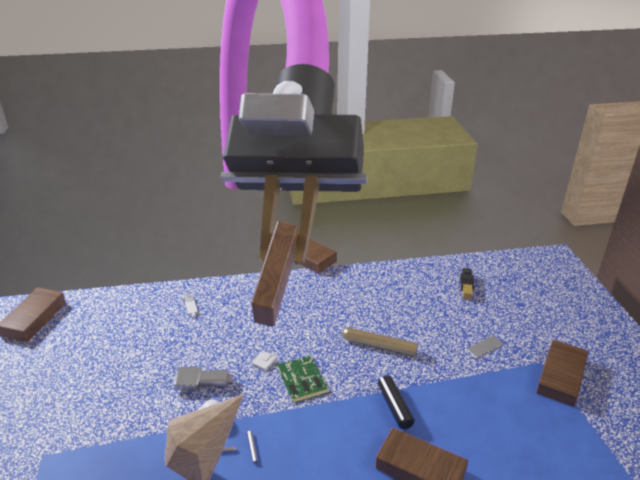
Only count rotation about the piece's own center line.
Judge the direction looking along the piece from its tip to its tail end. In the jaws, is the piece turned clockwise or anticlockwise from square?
Clockwise
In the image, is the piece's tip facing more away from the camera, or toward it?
Toward
